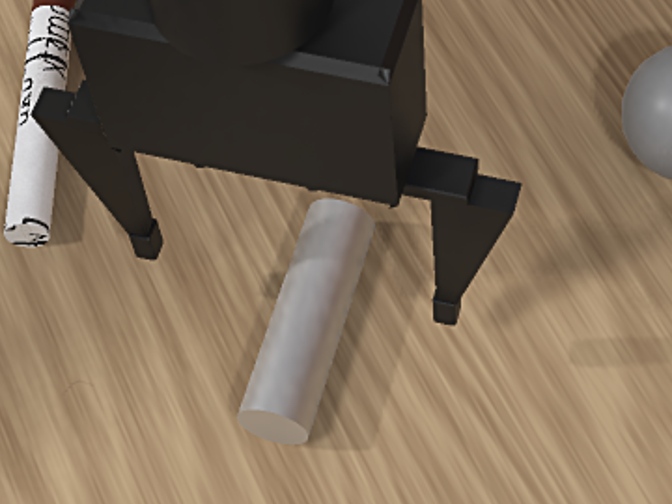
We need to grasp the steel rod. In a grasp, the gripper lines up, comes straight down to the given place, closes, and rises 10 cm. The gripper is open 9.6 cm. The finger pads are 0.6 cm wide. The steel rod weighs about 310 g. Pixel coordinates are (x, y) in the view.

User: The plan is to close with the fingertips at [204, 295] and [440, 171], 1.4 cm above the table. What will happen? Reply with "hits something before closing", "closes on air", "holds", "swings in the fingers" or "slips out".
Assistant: slips out
